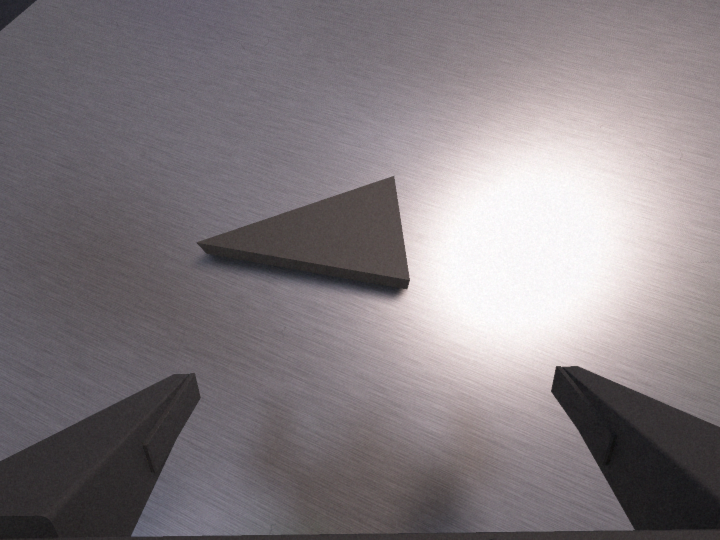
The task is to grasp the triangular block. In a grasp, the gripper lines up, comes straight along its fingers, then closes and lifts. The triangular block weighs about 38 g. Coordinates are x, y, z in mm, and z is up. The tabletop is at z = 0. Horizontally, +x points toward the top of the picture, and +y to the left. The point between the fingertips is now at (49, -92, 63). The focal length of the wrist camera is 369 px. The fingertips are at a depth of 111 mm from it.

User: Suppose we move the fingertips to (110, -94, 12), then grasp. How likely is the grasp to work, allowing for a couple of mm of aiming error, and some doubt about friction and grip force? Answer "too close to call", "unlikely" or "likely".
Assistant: too close to call

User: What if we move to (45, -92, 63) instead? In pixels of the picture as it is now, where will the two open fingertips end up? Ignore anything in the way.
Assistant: (196, 399) and (555, 392)

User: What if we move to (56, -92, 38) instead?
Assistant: (230, 371) and (517, 366)
